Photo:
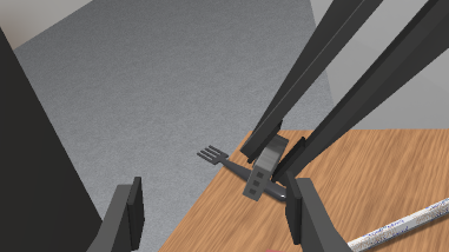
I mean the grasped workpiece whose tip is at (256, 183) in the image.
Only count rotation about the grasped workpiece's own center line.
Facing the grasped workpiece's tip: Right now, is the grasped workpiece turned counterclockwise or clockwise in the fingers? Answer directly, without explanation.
counterclockwise
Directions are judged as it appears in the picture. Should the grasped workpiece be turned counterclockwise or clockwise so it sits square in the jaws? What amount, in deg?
clockwise, 16°
